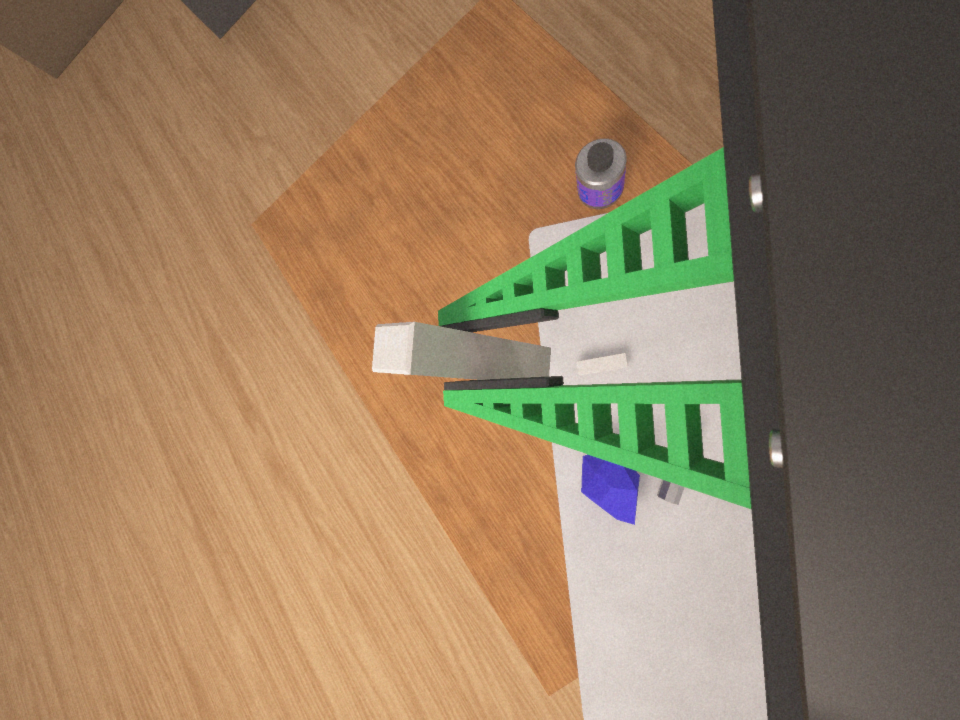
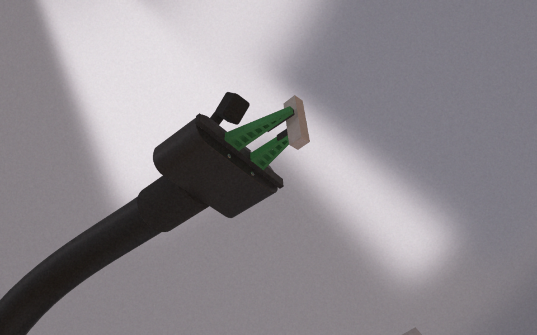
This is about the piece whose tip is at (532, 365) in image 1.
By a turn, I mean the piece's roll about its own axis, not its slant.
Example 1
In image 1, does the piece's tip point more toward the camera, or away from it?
Away
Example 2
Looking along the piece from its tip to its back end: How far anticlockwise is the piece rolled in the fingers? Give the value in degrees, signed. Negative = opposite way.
+5
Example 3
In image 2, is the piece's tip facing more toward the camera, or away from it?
Toward
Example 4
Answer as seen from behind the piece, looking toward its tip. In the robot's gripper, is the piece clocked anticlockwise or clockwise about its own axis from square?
Clockwise
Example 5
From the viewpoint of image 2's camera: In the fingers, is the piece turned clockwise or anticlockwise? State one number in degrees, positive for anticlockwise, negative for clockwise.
+5
